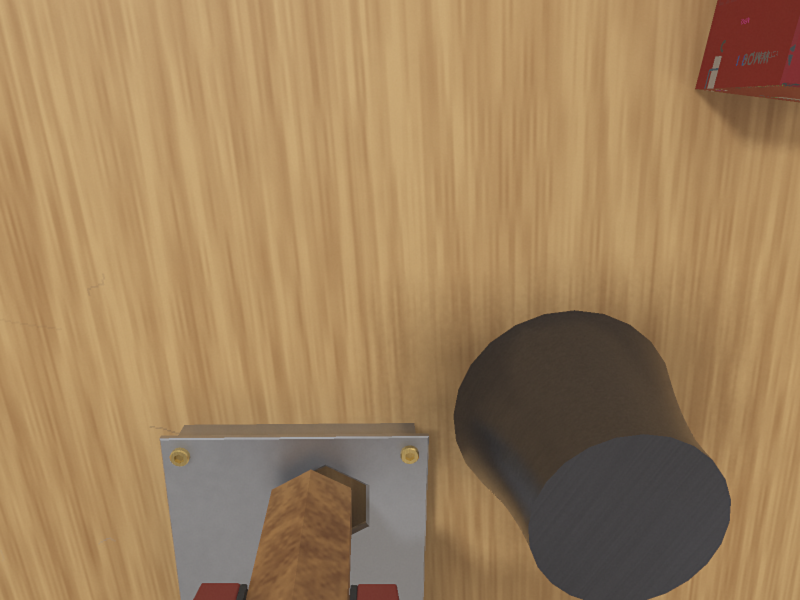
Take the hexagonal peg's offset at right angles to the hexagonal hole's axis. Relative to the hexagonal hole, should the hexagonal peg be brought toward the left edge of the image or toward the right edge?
It should be brought toward the right edge.
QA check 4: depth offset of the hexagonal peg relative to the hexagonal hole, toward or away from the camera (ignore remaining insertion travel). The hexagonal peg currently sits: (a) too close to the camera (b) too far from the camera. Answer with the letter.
a
